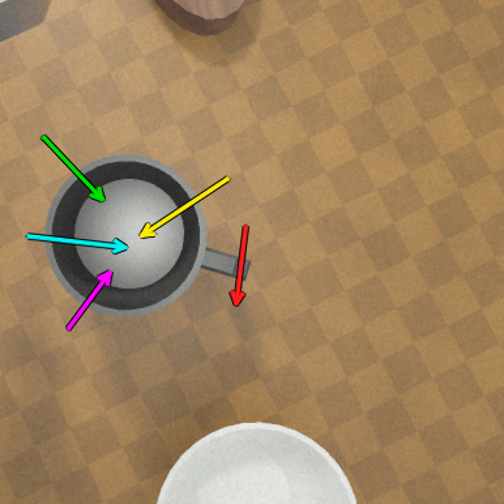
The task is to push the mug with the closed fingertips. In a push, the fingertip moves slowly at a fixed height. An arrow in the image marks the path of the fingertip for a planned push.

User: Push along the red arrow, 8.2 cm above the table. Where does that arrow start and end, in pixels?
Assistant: From (245, 226) to (236, 303)

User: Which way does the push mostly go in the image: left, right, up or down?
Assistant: down

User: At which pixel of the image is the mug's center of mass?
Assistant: (137, 236)

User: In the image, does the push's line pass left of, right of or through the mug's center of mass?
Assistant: Right of it

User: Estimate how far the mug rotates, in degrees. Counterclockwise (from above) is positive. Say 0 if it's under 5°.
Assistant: -29
